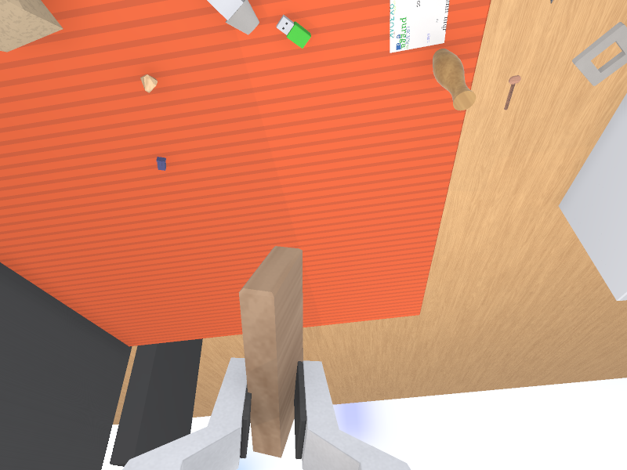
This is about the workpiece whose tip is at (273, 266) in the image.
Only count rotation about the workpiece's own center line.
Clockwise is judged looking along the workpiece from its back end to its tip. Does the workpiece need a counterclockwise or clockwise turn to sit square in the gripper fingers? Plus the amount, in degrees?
Clockwise, 17°

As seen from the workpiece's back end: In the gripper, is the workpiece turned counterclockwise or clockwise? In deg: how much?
Counterclockwise, 17°

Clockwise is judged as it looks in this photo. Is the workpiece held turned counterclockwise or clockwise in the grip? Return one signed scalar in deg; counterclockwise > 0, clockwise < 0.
-17

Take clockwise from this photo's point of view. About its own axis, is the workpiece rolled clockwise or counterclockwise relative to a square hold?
Clockwise
